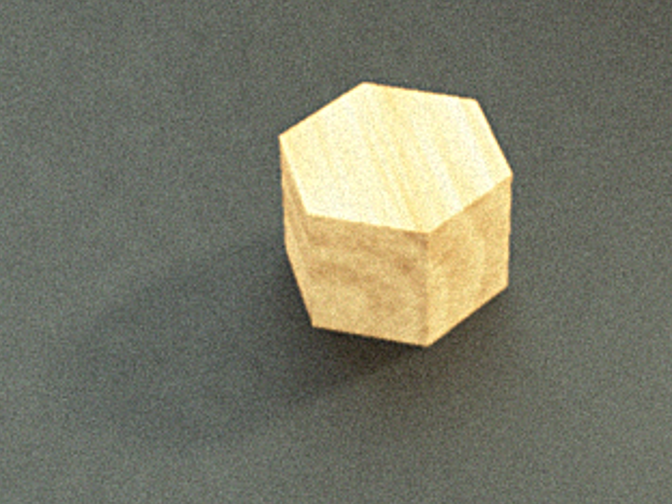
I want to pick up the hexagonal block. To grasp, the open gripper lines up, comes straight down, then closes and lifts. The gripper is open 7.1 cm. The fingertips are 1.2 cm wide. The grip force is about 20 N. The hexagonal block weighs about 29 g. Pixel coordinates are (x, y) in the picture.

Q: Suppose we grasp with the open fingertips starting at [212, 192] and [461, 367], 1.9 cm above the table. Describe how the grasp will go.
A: It slips out as the fingers close.
